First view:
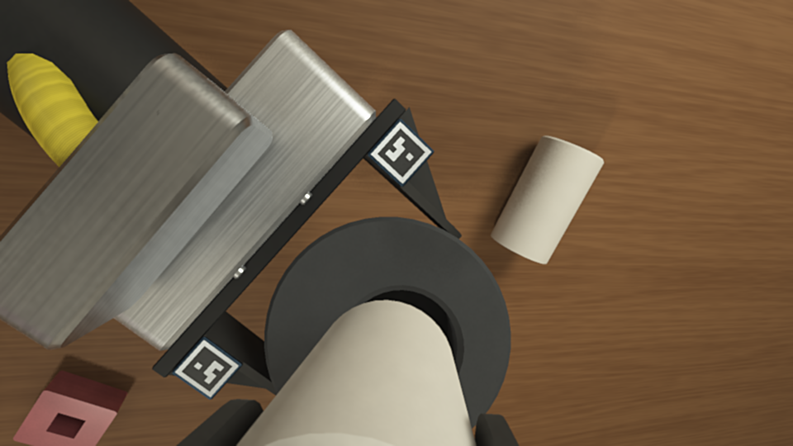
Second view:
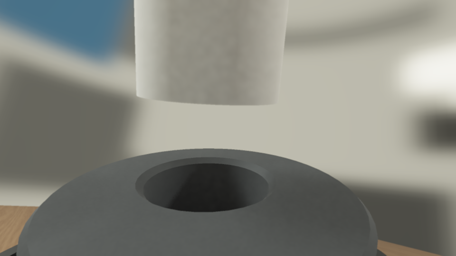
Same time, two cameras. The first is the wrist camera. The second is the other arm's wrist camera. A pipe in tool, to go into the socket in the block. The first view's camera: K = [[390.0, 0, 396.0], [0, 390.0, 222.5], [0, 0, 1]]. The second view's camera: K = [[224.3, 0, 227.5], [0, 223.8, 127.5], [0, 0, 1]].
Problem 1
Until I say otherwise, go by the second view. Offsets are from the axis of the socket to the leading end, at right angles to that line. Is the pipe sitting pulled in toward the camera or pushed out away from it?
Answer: Pulled in toward the camera, 5.6 mm.

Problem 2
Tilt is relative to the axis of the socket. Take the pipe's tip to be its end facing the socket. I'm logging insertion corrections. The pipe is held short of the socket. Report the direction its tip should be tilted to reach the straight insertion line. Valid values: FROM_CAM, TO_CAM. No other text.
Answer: TO_CAM

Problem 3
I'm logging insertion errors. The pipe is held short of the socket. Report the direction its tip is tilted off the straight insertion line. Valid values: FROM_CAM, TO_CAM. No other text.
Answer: FROM_CAM

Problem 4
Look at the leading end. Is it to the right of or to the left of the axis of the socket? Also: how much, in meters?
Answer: 0.0003 m right

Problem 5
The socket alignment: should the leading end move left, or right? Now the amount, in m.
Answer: 0.0003 m left

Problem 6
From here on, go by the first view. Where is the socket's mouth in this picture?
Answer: [400, 348]

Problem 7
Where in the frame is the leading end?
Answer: [385, 368]

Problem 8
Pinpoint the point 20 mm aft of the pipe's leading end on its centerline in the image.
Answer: [377, 403]

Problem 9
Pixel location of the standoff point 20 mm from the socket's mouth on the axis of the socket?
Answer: [401, 372]

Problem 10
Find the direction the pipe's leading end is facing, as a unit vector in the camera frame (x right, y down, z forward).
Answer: [0.05, -0.01, 1.00]

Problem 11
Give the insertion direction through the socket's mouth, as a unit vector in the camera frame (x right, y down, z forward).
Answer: [-0.01, -0.01, 1.00]

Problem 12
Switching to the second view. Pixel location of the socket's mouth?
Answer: [207, 176]

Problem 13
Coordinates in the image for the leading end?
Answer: [209, 97]

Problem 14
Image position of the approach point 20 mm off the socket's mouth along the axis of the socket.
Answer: [208, 113]

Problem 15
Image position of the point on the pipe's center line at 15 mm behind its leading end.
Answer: [211, 39]

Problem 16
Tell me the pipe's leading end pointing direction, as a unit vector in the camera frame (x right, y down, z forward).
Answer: [-0.06, 0.98, 0.21]

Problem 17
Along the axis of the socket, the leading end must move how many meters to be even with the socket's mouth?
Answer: 0.0252 m

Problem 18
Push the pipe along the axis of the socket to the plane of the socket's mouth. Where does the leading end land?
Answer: [208, 183]

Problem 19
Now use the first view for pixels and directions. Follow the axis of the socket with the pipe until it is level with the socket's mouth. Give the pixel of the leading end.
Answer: [386, 339]
